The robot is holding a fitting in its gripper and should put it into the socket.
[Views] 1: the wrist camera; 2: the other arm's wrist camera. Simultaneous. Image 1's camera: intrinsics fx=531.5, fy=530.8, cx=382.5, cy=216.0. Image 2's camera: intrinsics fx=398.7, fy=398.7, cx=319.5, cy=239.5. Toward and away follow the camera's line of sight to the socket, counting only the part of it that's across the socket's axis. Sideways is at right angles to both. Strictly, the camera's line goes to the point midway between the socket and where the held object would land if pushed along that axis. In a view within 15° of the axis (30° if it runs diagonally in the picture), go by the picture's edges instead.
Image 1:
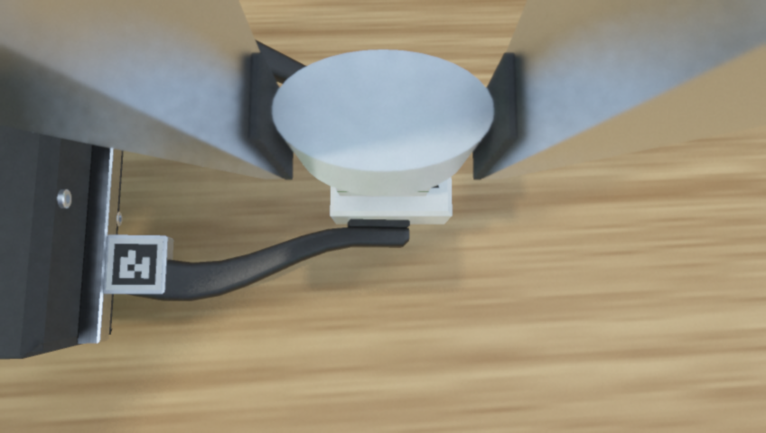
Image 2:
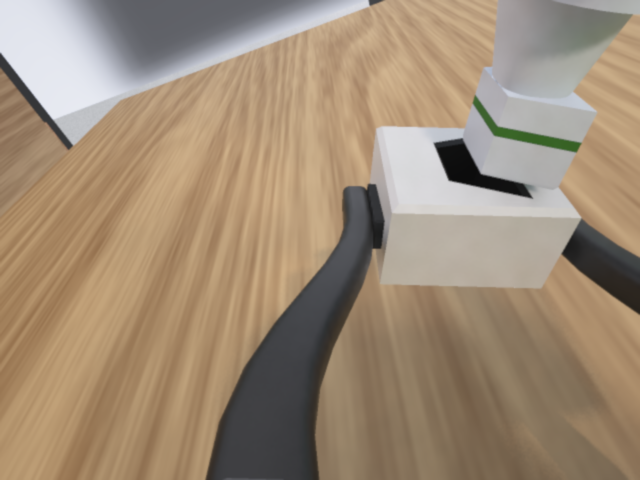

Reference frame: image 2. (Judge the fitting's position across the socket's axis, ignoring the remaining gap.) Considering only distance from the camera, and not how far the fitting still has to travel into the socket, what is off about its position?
It is too close to the camera
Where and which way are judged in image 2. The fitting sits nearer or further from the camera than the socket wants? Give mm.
Nearer, 0.7 mm.
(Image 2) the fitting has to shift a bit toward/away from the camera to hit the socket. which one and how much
away, 0.7 mm
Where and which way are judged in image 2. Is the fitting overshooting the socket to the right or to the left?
right
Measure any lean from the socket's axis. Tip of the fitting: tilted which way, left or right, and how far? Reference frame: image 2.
2° to the left
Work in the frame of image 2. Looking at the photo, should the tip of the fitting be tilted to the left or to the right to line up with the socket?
To the right.
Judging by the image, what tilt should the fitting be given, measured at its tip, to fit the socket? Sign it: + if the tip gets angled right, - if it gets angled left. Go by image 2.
2°
